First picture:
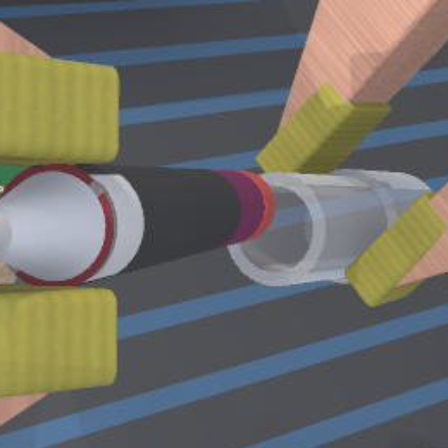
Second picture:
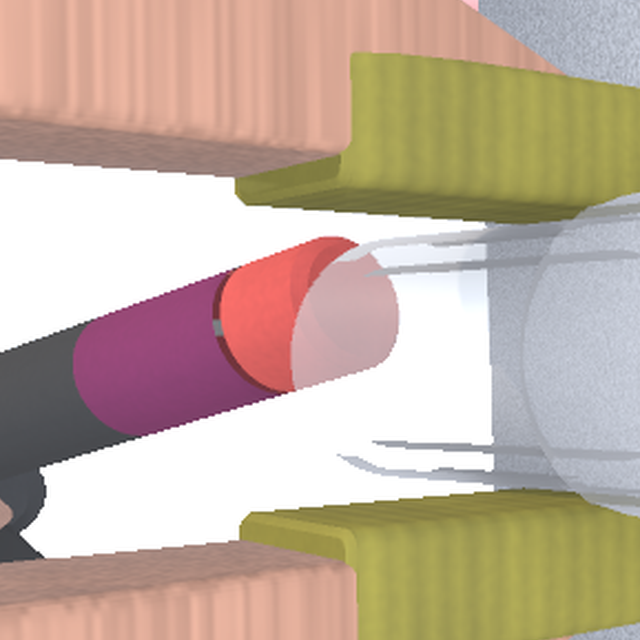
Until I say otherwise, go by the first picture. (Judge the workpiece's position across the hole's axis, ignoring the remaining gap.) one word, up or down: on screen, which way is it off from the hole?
up
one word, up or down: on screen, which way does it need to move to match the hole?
down
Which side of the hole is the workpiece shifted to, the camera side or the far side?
The far side, 2.9 mm.
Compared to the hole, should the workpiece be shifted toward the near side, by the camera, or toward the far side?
Toward the near side, 2.9 mm.
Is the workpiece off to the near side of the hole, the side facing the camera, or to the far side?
far
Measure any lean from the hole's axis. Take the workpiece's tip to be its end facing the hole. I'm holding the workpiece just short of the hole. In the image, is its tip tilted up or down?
Up
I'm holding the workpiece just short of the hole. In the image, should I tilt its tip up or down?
Down
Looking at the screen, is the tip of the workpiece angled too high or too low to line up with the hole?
Too high
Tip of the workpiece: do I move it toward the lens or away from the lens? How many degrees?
Toward the lens, 18°
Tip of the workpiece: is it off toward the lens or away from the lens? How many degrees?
Away from the lens, 18°
